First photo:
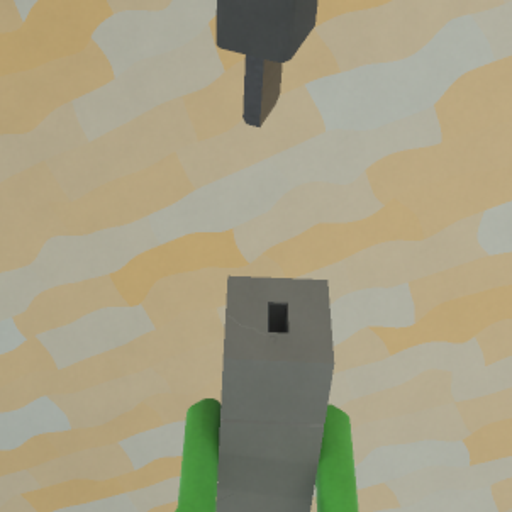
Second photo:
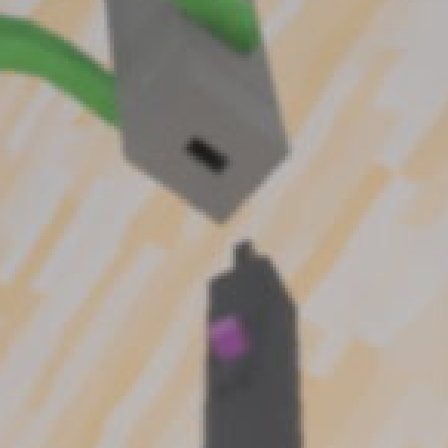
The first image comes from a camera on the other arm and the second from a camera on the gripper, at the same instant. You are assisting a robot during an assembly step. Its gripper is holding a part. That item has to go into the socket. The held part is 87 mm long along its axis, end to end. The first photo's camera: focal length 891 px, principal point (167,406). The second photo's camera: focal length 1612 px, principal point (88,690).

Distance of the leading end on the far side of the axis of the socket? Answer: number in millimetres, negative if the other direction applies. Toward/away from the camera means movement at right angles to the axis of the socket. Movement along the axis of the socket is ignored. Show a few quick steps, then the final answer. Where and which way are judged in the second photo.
The second photo: leading end at (251,257), socket at (207,155)
The first photo: leading end at (261,114), socket at (278,317)
Let g be the gap along the axis, d the offset away from the second photo's camera, and s the offset to the right in the second photo
s ≈ 2.7 mm
In the second photo it looks 10.6 mm out along the axis: 0.52 g + 0.86 d - 0.01 s = 10.6
In the first photo it looks 18.8 mm out along the axis: 0.78 g + 0.51 d + 0.36 s = 18.8
Solving: g = 24.4 mm, d = -2.4 mm
Answer: -2.4

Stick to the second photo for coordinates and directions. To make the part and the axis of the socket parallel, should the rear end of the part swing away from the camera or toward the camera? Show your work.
If it were straight, the part would be seen about 35° from end-on
It's seen about 28° from end-on
Its rear end leans 35 - 28 = 7° toward the camera, so its leading end points away from the camera
Answer: away

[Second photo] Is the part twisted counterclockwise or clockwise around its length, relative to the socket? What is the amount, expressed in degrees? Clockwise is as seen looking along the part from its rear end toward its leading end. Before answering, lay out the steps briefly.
Across its leading end, its midline runs from (245,260) to (258,254)
Matched to the socket, that would run from (247,261) to (256,252)
So it's rolled about 22° clockwise
Answer: 22 deg clockwise

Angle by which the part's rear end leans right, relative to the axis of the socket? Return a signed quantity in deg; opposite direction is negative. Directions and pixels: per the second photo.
-5

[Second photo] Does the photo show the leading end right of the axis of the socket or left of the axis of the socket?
right

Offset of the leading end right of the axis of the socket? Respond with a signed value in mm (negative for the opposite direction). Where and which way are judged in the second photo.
2.7
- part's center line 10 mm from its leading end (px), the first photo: (267,13)
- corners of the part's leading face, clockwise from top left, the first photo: (262,101), (275,104), (259,127), (246,124)
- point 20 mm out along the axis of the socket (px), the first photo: (294,155)
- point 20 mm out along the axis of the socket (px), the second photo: (225,257)
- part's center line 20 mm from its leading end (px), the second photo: (252,361)
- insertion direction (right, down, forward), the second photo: [-0.05, -0.75, 0.66]
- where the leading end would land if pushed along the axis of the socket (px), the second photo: (227,133)
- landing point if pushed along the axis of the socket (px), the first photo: (247,315)
